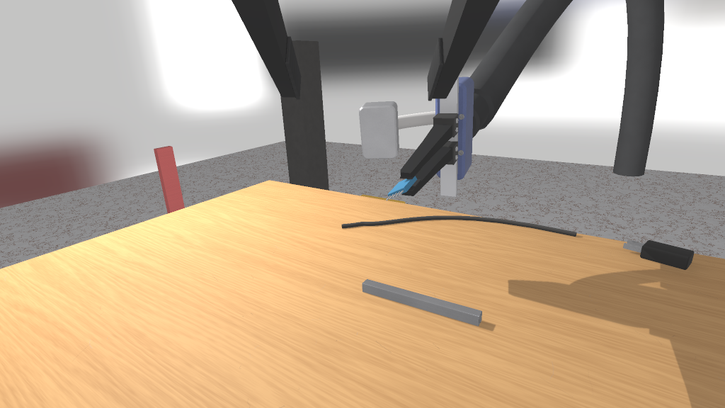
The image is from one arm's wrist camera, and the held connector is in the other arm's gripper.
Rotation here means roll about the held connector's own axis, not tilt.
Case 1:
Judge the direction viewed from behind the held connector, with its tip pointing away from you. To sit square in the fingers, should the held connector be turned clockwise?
No
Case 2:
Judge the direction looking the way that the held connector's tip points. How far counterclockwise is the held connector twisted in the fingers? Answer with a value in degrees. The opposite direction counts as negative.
-28
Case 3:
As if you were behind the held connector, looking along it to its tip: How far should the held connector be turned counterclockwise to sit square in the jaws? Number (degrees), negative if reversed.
28
